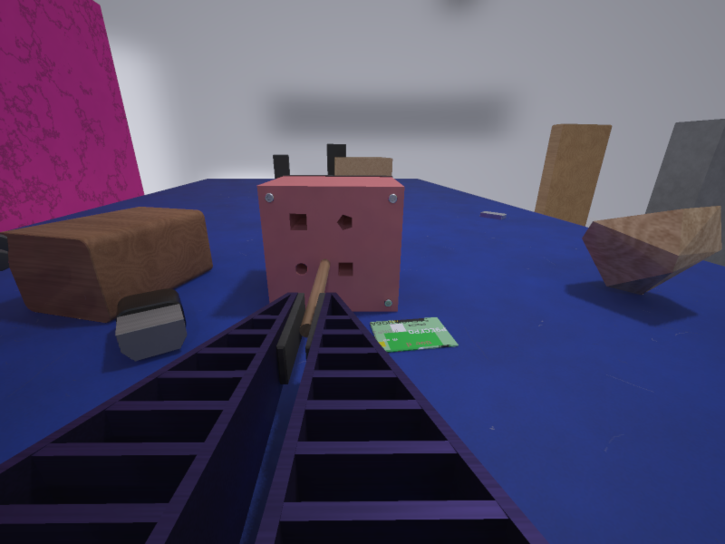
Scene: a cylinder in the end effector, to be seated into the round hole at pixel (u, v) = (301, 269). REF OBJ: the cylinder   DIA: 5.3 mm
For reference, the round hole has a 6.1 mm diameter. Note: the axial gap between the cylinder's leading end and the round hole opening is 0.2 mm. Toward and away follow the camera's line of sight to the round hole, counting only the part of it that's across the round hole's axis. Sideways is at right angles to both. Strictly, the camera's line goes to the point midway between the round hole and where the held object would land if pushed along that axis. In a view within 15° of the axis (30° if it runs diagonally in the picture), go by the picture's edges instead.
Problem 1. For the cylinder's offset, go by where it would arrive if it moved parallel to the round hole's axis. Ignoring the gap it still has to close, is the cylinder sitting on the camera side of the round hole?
Yes
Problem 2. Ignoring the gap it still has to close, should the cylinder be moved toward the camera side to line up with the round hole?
No
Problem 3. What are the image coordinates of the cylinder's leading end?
[325, 263]
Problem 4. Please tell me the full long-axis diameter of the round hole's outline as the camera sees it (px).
12 px
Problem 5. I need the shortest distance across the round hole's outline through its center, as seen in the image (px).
11 px
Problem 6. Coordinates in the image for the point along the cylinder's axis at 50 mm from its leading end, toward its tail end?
[313, 308]
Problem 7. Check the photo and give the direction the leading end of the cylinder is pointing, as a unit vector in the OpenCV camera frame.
[-0.02, -0.35, 0.93]
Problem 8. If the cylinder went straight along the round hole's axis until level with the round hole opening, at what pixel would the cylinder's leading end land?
[325, 263]
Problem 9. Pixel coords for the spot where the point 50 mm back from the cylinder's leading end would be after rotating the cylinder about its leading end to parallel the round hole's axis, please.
[312, 309]
